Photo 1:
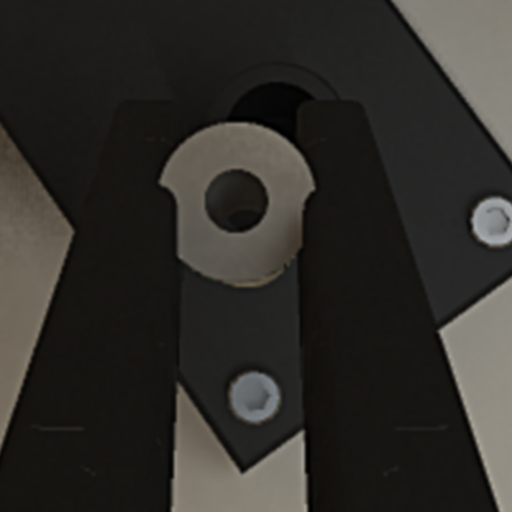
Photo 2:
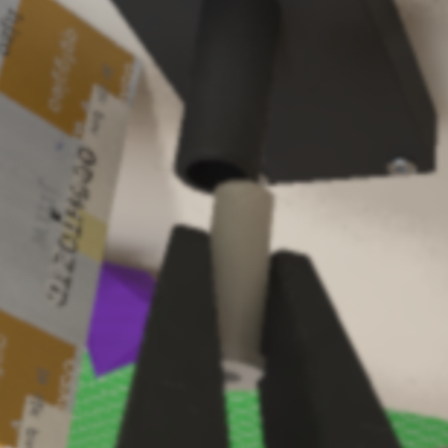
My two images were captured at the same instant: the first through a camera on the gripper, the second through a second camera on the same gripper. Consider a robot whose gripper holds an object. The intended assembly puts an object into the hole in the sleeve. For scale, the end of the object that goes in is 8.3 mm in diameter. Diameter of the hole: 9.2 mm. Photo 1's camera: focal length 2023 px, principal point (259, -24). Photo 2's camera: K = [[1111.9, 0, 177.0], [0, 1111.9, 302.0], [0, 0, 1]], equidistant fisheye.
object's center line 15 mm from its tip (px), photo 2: (233, 297)
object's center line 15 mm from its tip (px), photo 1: (241, 217)

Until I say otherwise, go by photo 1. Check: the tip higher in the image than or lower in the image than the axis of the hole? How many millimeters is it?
9.9 mm lower

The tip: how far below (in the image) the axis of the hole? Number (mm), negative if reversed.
+9.9

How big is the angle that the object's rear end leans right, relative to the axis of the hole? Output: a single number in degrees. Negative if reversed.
-1
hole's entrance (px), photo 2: (216, 175)
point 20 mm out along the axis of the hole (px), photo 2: (197, 299)
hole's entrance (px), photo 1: (277, 133)
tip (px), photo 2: (244, 196)
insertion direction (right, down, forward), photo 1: [0.00, 0.22, 0.97]
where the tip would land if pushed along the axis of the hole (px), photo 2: (251, 147)

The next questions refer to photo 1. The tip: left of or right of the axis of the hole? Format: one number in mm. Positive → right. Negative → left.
-2.7

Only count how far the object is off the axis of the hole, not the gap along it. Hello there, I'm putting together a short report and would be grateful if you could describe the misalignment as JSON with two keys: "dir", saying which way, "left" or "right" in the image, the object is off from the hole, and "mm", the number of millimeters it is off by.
{"dir": "left", "mm": 2.7}
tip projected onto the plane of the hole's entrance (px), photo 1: (247, 246)
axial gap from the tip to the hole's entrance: 8.0 mm
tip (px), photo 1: (246, 236)

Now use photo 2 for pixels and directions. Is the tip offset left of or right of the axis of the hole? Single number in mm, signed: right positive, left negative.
+4.4
